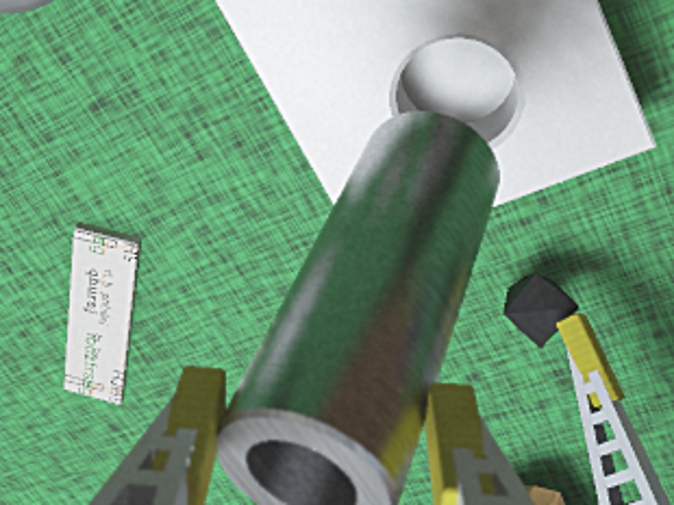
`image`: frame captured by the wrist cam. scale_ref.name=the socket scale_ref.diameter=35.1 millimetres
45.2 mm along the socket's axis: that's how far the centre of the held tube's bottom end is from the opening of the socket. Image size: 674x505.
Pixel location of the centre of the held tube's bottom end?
(430, 169)
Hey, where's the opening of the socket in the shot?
(456, 99)
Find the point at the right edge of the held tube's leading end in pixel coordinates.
(499, 181)
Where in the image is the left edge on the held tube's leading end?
(364, 158)
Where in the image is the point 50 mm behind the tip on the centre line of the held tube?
(370, 312)
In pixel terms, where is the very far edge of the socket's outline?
(452, 153)
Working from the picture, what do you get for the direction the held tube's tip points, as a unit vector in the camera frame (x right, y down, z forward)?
[0.36, -0.61, 0.70]
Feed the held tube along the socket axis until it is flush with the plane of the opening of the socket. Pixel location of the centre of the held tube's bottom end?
(436, 100)
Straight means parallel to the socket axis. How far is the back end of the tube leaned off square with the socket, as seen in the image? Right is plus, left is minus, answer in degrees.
-11°
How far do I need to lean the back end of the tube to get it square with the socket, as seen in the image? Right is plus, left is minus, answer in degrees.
11°
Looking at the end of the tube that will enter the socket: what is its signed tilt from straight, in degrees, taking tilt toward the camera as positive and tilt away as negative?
11°
